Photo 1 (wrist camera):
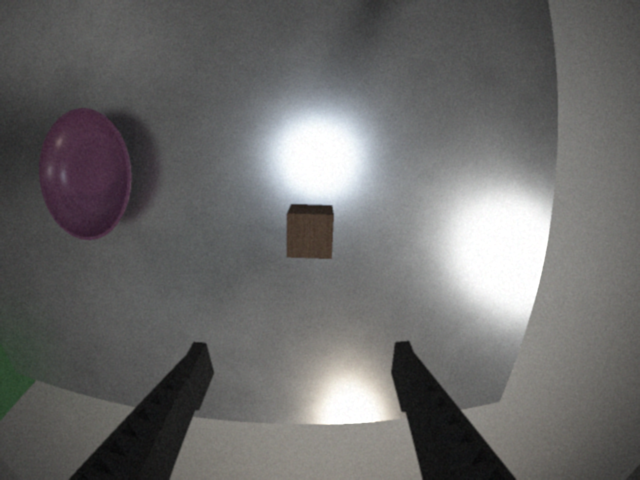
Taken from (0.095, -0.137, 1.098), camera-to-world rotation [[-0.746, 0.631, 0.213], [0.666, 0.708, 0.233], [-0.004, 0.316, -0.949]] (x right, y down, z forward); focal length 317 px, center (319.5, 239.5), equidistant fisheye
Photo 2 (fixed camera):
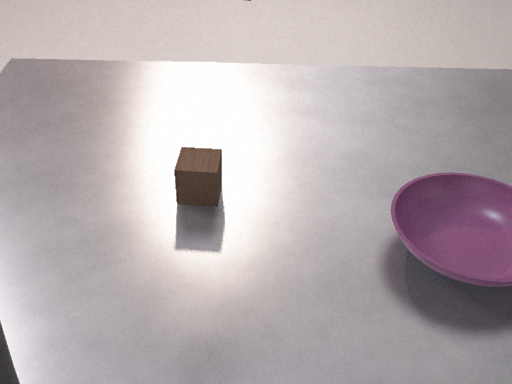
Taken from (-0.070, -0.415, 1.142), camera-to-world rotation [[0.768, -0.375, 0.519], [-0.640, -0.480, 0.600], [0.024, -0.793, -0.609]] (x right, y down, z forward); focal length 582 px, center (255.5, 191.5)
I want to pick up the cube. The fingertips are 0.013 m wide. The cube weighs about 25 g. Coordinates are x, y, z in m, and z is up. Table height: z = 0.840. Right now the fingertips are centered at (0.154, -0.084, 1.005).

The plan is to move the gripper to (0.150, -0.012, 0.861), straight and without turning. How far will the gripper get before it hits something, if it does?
All the way
